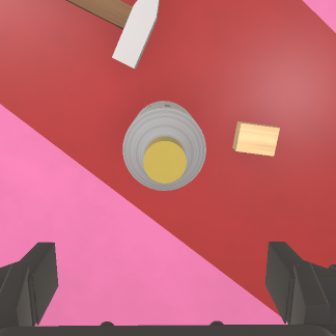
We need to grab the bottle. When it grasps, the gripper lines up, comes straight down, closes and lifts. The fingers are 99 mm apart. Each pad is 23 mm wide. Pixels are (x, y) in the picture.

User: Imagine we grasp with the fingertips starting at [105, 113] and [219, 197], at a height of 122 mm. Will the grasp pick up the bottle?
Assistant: Yes
